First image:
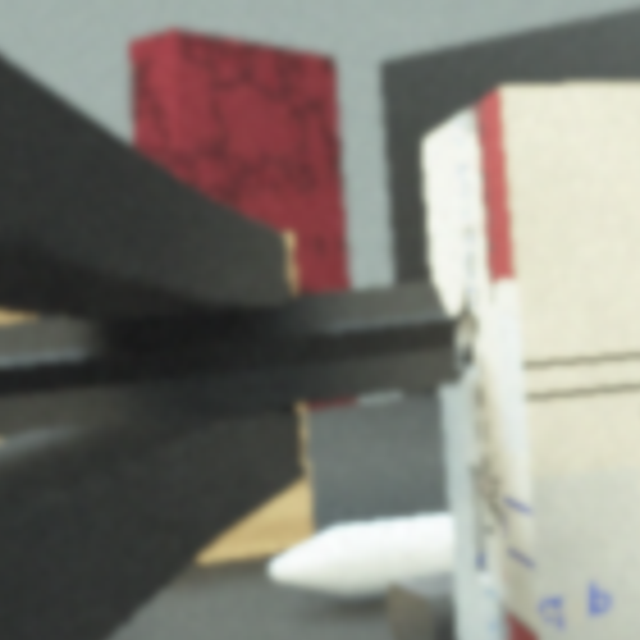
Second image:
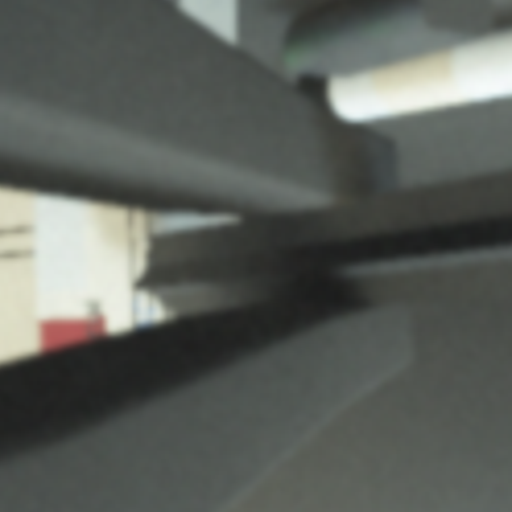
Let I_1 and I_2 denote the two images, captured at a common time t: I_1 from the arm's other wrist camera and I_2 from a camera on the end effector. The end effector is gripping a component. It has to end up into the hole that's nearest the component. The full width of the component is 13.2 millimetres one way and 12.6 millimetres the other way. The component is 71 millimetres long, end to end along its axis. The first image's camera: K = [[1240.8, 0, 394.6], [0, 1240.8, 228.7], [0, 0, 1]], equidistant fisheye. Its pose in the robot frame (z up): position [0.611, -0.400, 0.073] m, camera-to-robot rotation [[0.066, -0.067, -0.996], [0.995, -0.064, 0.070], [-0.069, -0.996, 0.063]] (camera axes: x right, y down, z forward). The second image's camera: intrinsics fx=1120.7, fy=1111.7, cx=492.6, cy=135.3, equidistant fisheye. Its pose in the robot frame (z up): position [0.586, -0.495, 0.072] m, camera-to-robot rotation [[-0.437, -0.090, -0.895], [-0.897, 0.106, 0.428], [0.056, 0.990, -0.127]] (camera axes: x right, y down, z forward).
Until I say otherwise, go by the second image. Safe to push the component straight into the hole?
No. Tilt the component's tail end 2° toward the bottom of the picture and 8° further from the camera, pivoting on its tip. Turn it 2° clockwise, as seen from its tail end. Move the component 1 mm further from the camera. Then push it straight in.
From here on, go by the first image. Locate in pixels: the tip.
(446, 337)
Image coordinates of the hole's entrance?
(466, 334)
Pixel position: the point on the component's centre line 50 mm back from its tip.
(19, 384)
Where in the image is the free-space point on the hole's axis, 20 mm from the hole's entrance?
(300, 347)
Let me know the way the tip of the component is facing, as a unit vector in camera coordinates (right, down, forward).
[0.94, -0.08, 0.32]
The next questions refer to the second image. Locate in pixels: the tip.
(171, 272)
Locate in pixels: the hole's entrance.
(165, 274)
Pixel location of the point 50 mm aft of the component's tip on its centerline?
(413, 241)
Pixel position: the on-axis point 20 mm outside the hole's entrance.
(260, 269)
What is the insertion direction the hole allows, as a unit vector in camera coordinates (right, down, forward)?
[-0.84, 0.12, 0.53]
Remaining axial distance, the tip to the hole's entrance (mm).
3 mm
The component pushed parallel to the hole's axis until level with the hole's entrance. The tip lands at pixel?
(159, 273)
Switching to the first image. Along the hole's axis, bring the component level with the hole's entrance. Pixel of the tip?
(468, 335)
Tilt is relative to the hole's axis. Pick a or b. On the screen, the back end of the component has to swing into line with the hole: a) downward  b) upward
b
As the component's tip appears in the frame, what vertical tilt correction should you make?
Tip tilted down
